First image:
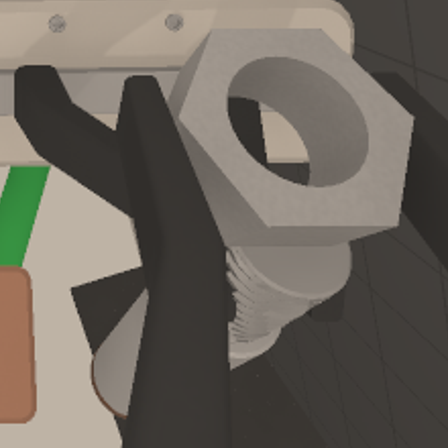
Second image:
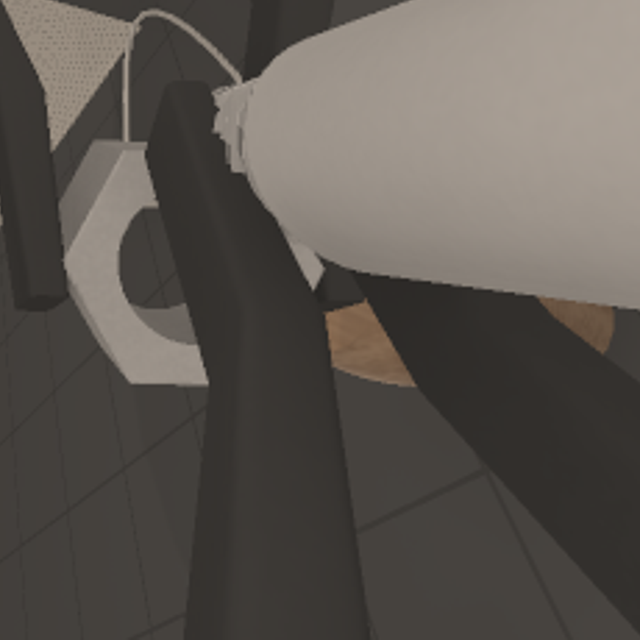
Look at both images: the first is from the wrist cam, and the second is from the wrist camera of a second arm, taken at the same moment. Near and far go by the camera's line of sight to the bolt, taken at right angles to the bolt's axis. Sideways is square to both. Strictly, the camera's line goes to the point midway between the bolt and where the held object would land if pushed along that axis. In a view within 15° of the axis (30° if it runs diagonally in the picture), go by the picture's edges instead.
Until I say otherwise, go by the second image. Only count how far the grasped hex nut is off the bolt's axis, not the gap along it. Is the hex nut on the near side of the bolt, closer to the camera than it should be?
Yes

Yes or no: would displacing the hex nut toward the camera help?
No

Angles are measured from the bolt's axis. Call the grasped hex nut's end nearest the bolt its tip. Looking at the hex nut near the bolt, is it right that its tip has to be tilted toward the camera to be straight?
No

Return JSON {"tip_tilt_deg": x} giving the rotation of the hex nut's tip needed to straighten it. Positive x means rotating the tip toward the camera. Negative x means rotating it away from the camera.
{"tip_tilt_deg": -2}

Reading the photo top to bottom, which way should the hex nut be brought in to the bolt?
Toward the top

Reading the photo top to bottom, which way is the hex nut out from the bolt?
Toward the bottom

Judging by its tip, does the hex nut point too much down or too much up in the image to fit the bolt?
down

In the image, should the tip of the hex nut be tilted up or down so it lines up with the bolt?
up

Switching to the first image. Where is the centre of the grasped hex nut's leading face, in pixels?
(248, 151)

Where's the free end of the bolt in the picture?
(290, 236)

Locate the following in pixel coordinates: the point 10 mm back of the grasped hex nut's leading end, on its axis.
(282, 127)

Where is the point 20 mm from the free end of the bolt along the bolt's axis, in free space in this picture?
(366, 171)

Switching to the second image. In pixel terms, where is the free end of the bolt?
(214, 165)

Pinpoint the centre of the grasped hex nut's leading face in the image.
(193, 266)

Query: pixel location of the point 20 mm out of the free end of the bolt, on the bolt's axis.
(152, 172)

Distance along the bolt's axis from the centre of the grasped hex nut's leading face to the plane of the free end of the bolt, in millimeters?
2 mm

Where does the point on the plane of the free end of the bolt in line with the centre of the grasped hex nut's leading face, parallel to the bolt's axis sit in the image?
(202, 268)

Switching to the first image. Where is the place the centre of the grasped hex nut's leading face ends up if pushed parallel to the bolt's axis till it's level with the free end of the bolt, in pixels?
(242, 159)

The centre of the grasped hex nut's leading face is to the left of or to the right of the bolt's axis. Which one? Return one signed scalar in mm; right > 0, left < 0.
-10

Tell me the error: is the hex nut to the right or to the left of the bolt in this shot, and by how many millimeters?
To the left, 10 millimeters
